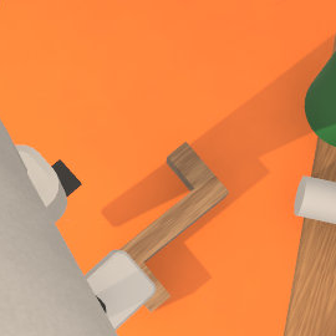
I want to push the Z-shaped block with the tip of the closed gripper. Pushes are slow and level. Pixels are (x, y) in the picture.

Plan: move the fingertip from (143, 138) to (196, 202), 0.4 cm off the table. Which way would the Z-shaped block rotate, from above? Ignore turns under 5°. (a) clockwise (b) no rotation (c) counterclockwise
a
